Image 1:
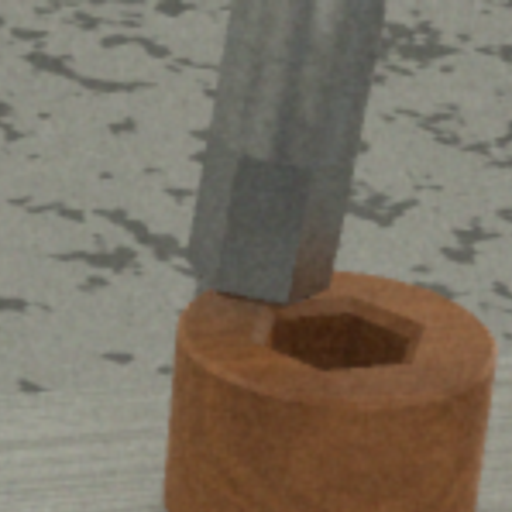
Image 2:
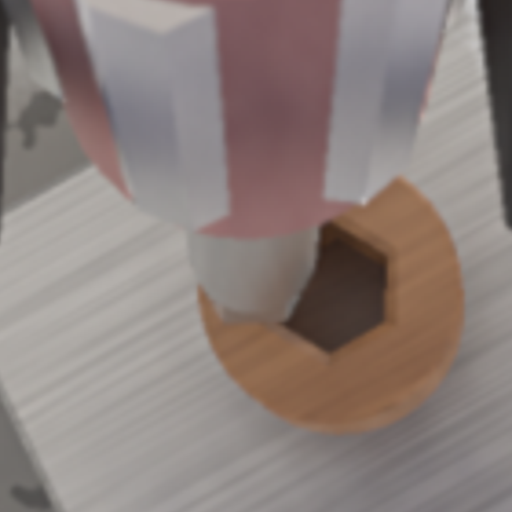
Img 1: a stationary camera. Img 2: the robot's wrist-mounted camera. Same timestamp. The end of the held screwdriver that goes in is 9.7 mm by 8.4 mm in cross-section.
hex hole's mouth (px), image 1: (337, 332)
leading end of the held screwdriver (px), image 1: (255, 282)
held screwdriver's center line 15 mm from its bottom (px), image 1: (298, 63)
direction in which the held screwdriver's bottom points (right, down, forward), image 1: [-0.14, 0.83, 0.55]
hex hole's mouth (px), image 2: (328, 285)
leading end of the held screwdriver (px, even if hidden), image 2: (253, 269)
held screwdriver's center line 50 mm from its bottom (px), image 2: (247, 135)
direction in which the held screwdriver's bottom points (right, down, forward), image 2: [0.04, 0.39, 0.92]
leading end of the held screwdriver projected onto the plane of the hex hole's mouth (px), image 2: (255, 273)
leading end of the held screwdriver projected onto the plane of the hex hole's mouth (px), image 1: (252, 314)
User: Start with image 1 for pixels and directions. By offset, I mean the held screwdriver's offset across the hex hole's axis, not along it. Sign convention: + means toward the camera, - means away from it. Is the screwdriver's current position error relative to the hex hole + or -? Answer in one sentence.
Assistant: The error is -.
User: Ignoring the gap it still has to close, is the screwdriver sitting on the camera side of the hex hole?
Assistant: No
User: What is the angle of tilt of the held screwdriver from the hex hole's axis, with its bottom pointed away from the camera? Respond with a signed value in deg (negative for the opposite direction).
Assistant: -2
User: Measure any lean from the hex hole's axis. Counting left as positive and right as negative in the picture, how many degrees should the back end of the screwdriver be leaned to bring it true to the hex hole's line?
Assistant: 5°
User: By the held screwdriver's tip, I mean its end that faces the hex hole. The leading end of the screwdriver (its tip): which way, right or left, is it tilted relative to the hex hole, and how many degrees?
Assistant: Left, 5°
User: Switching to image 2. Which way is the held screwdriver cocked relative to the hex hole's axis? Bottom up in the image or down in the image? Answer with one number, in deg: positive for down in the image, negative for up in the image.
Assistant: 2
